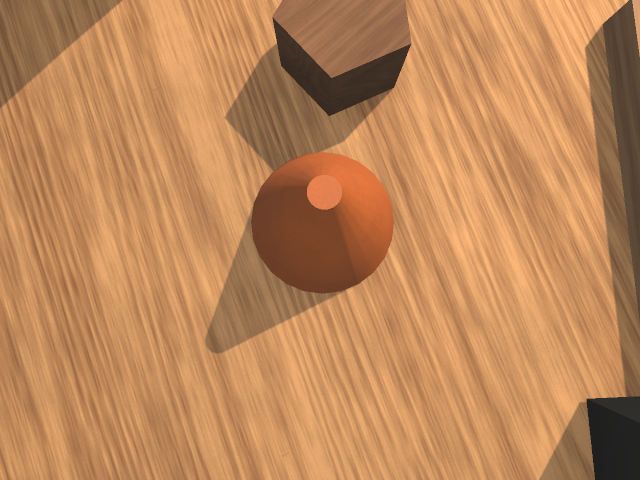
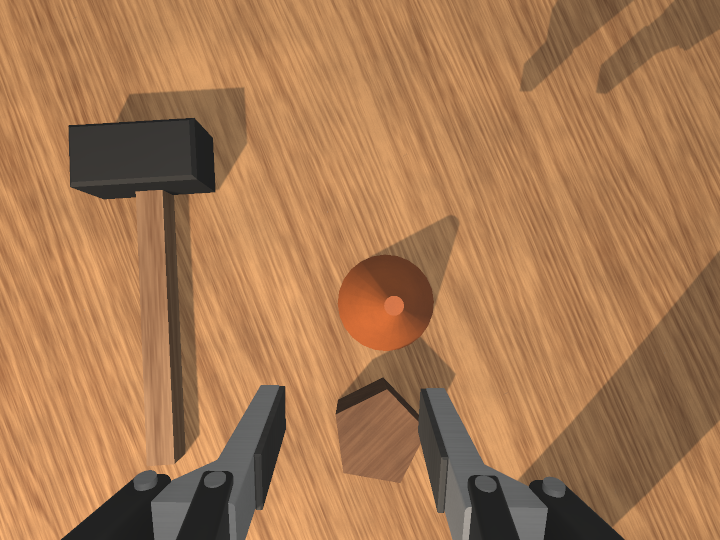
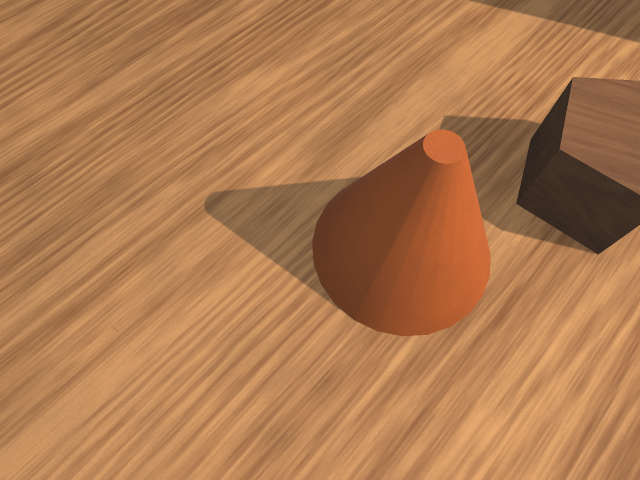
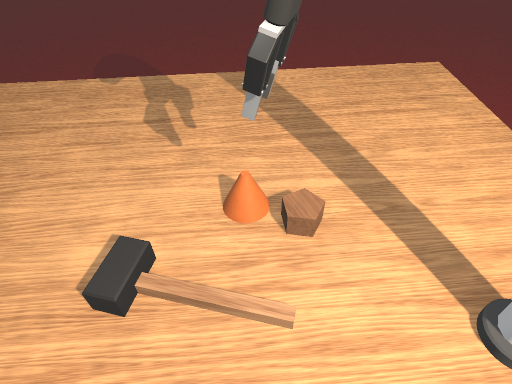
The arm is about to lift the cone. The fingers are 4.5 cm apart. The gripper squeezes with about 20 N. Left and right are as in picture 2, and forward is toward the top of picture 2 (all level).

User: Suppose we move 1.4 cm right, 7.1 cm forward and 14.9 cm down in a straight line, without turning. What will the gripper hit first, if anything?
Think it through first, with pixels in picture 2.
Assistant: Path of the gripper's tip: (352, 408) to (374, 245)
Height above the table: 22.0 cm to 7.2 cm
Nothing is in the way.
Answer: Nothing
